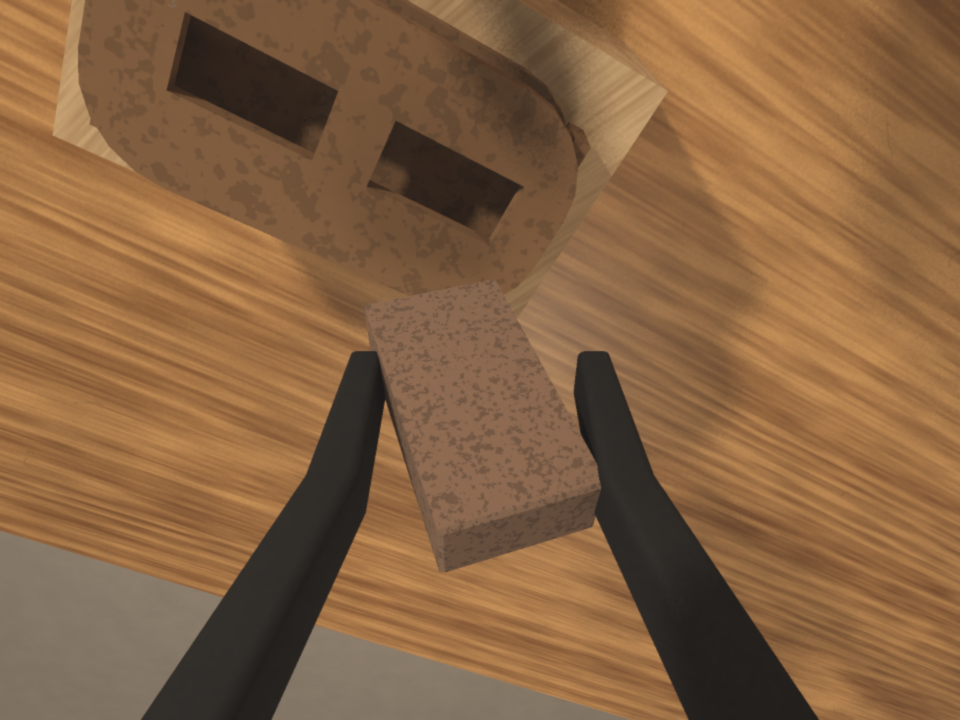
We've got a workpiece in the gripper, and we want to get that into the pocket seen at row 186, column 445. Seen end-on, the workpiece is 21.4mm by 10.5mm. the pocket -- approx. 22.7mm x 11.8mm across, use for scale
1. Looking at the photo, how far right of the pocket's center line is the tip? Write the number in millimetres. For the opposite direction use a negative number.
-0.1
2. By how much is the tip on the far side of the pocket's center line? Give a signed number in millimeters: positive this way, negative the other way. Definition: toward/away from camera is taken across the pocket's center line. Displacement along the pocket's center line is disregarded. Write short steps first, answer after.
Tip at (431, 314), pocket at (445, 186)
Gap along the axis ≈ 11.3 mm
Pushed straight in, it lands at (434, 280)
Its miss has a component of 93.9 px away from the camera
Scale that way ≈ 5.4 px/mm
Offset = 93.9 / 5.4 = 17.4 mm
Answer: 17.4
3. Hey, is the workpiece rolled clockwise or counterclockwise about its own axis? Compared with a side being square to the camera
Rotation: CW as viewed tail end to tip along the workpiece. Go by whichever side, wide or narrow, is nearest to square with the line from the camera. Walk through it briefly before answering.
Across its tip, its midline runs from (370, 327) to (489, 302)
Square to the camera, that would run from (373, 338) to (487, 290)
So it's rolled about 15° clockwise
Answer: clockwise
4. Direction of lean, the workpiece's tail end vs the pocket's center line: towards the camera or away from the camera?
away
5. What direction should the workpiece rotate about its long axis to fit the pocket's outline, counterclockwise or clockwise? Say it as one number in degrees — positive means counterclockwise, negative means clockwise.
-28
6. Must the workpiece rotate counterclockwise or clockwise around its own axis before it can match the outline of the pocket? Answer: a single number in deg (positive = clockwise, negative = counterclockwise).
28
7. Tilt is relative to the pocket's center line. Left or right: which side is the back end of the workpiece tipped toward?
Right
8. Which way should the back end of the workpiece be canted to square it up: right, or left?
It should be canted left.
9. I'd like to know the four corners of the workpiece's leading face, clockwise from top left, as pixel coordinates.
(367, 305), (490, 280), (488, 322), (372, 347)
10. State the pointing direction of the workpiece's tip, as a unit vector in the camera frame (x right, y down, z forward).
[-0.32, -0.69, 0.65]
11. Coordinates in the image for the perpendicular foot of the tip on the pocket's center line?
(442, 215)
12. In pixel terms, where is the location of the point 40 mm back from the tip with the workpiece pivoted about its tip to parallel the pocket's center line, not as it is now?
(410, 500)
